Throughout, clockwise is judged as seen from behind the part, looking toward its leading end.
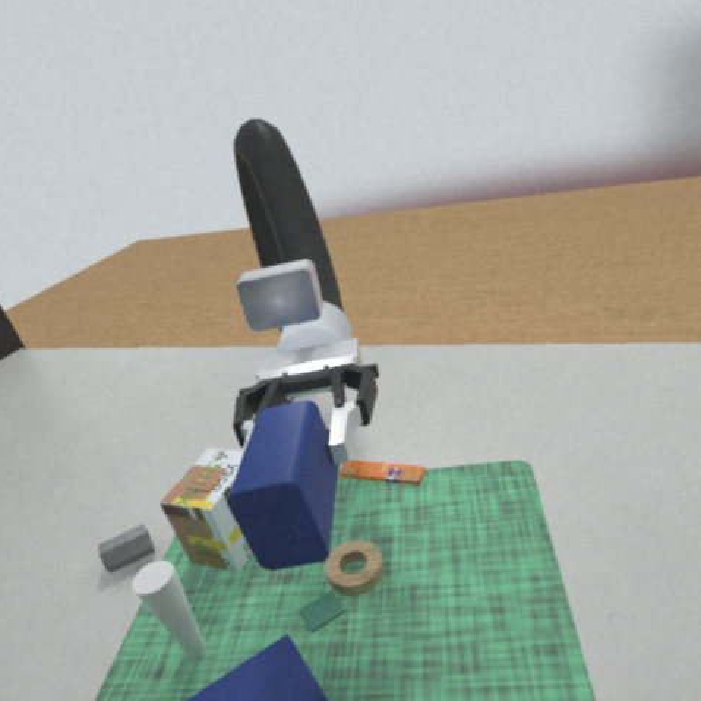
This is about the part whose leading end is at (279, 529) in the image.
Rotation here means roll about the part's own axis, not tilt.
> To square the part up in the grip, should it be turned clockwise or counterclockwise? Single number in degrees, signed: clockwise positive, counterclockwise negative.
-5
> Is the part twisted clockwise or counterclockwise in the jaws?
clockwise
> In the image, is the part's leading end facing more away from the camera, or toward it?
toward
